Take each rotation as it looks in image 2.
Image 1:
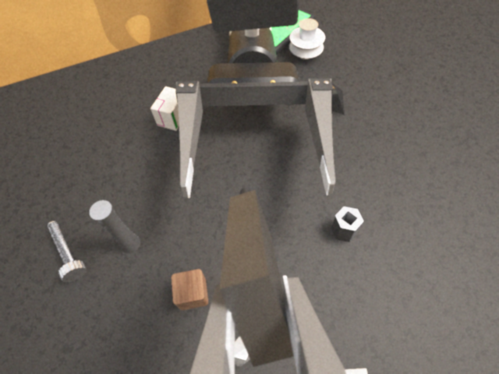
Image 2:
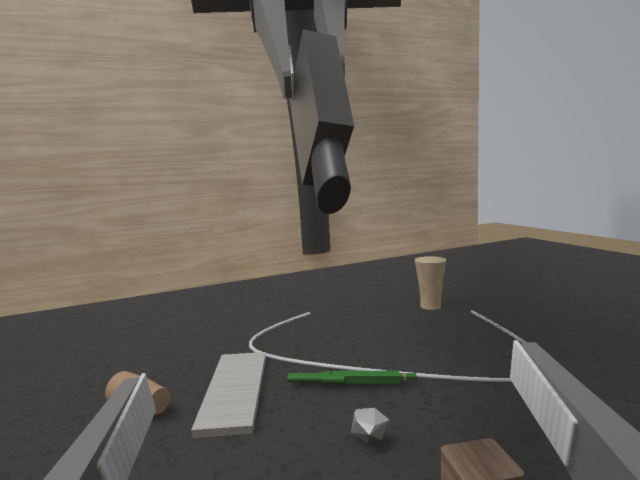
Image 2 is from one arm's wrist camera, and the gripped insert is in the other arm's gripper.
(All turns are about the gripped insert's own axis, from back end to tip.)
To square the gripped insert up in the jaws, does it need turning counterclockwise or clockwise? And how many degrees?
13.0° counterclockwise
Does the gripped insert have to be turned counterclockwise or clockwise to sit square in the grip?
counterclockwise
